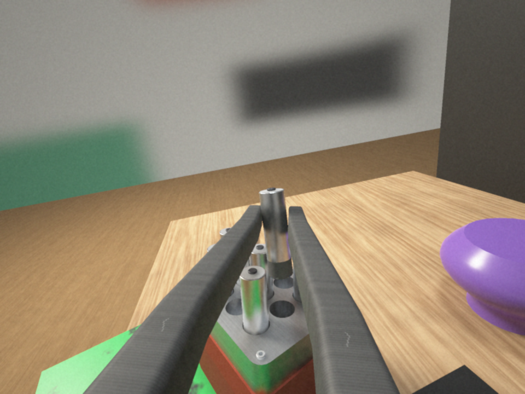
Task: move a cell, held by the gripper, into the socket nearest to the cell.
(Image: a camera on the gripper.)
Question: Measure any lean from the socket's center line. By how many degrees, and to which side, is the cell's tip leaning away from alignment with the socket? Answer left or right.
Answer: 4 degrees, right

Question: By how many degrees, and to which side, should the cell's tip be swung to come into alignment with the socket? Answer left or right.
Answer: 4 degrees, left

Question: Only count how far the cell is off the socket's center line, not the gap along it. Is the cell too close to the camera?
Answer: No.

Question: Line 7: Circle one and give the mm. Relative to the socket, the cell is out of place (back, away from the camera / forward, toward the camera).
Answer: Back, away from the camera, 1.3 mm

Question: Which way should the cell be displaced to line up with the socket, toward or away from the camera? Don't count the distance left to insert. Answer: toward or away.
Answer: toward

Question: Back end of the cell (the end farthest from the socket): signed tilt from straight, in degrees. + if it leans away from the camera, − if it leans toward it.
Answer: 6°

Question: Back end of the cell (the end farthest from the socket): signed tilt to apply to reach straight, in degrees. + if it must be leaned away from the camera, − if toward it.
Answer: -6°

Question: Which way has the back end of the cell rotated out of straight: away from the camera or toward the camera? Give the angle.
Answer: Away from the camera, 6°
